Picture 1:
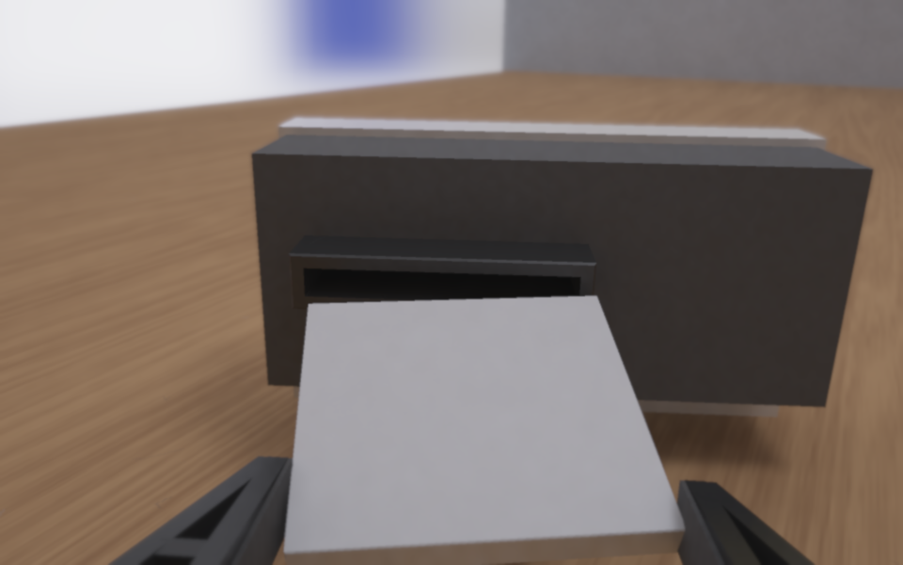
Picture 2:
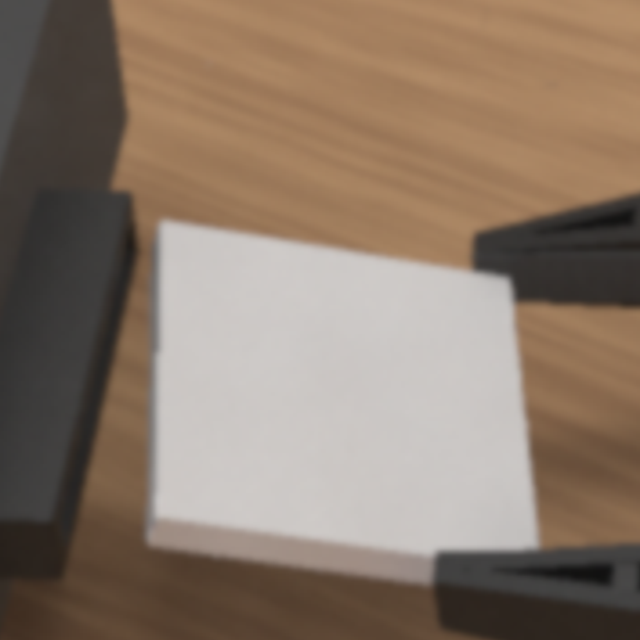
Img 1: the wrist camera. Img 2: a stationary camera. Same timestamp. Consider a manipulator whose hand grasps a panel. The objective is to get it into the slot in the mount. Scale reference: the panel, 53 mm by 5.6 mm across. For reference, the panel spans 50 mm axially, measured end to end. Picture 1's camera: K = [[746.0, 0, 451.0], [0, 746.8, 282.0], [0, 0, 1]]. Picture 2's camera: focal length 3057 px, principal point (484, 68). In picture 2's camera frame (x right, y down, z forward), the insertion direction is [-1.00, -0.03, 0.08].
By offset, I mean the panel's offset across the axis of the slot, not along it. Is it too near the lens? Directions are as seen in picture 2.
No
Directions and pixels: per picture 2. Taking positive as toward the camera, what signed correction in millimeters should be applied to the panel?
+4 mm
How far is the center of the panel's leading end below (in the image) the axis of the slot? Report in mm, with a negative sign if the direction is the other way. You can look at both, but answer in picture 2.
-1
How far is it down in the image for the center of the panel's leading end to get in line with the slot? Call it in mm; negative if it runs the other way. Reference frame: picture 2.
1
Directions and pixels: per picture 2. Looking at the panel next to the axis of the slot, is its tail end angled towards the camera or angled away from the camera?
away
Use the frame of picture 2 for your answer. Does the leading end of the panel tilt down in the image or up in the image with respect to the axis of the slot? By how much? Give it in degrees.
up, 6.5°
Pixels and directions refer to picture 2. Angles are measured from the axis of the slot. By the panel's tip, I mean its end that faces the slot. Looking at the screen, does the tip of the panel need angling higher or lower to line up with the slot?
Lower
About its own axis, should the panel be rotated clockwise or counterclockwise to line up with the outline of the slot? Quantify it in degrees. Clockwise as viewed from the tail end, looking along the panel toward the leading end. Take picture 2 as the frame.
counterclockwise, 0.8°
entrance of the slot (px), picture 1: (440, 286)
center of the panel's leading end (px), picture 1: (454, 310)
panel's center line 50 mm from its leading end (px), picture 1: (488, 552)
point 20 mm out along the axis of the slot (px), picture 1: (432, 326)
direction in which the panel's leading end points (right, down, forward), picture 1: [-0.09, -0.61, 0.79]
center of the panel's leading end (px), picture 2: (153, 375)
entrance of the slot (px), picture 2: (100, 377)
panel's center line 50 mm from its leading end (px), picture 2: (517, 431)
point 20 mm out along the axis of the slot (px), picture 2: (253, 383)
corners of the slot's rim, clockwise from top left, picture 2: (131, 219), (136, 250), (65, 550), (60, 518)
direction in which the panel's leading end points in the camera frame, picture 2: [-0.95, -0.18, -0.24]
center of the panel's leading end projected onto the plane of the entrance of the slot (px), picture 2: (106, 373)
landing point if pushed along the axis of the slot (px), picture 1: (456, 299)
